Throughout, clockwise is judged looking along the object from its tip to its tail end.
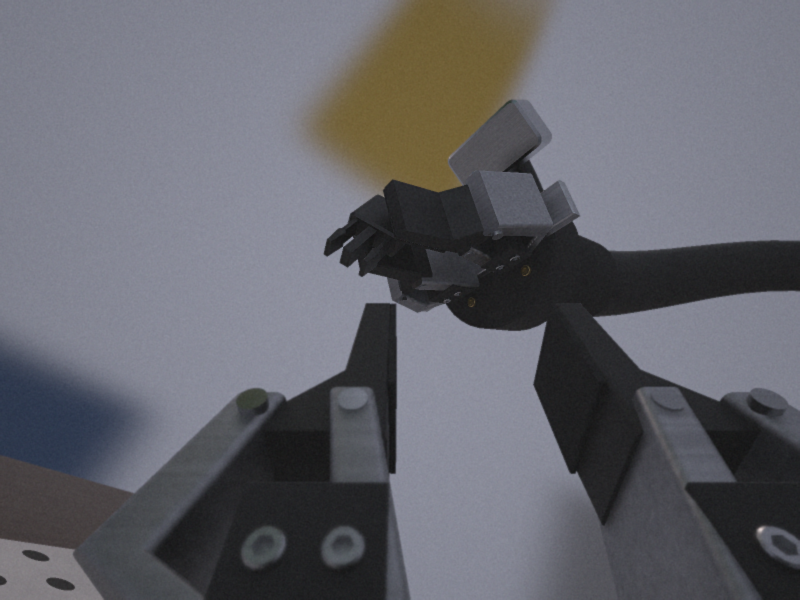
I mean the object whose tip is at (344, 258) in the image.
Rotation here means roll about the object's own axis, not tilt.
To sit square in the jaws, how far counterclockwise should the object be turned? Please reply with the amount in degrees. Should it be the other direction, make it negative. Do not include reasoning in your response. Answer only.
-23.8
